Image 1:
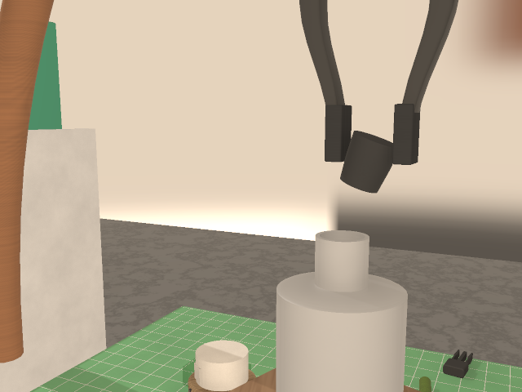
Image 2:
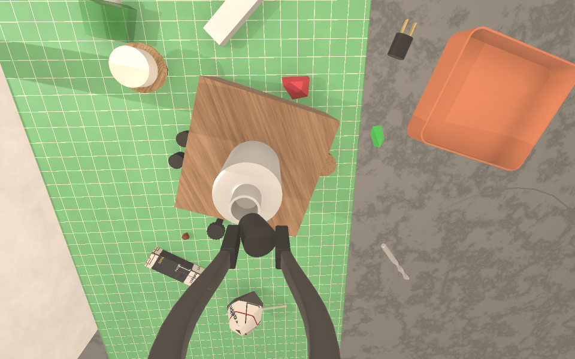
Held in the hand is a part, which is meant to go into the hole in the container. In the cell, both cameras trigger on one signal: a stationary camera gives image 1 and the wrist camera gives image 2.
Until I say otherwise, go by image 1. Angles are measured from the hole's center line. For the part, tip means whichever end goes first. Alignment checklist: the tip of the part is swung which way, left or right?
left
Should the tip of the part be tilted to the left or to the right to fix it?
The tip should be tilted to the right.
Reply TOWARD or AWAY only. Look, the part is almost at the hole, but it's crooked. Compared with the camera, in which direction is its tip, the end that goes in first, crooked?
AWAY
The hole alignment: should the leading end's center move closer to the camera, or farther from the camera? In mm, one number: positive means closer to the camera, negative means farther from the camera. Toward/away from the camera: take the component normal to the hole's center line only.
-0.9
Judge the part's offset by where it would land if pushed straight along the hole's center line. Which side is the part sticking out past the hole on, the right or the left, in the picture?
right
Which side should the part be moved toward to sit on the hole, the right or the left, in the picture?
left
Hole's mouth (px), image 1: (342, 235)
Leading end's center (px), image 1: (358, 184)
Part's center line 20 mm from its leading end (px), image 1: (374, 146)
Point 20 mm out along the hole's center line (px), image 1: (343, 195)
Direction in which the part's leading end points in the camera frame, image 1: [-0.31, 0.90, 0.30]
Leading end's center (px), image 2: (250, 224)
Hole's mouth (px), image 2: (244, 209)
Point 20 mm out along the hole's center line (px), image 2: (241, 222)
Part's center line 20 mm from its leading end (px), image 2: (259, 239)
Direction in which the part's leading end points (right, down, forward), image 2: [-0.39, -0.32, 0.86]
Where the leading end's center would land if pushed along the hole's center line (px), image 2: (253, 208)
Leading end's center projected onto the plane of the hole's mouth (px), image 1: (357, 236)
